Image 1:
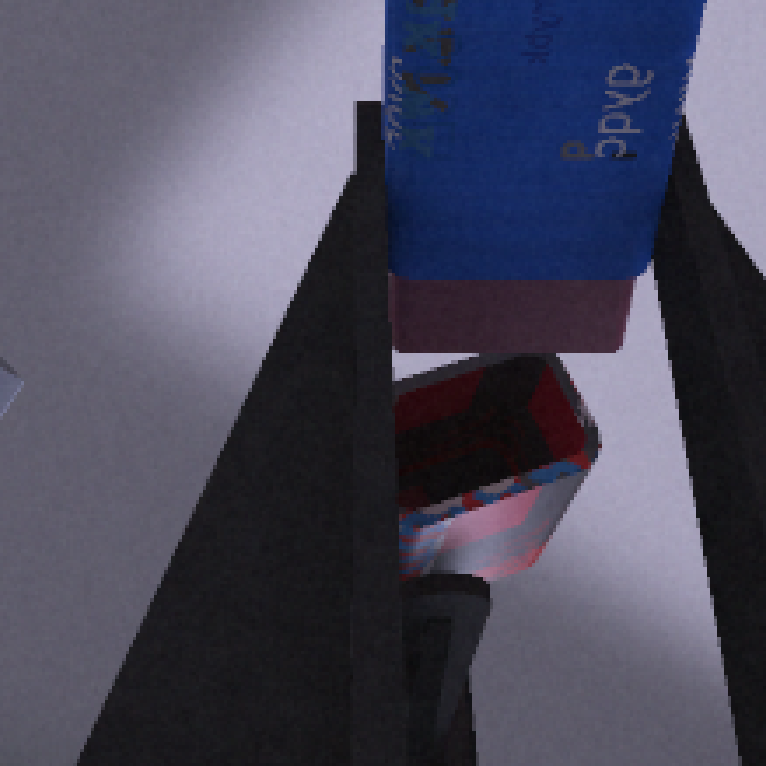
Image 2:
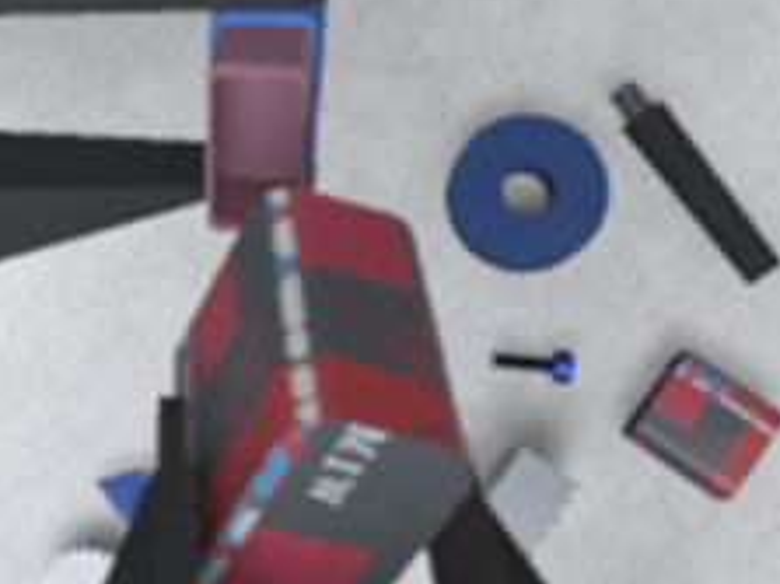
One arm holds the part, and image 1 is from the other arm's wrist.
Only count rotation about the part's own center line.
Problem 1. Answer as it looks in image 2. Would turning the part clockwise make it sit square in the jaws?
no
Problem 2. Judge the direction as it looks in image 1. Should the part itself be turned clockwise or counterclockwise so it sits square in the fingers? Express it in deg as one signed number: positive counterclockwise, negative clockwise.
-20
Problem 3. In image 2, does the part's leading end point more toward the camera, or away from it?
away
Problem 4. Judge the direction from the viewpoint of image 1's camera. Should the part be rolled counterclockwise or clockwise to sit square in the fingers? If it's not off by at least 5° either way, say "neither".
clockwise
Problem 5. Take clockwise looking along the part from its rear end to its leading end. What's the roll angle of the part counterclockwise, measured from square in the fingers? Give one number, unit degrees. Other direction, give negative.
-20
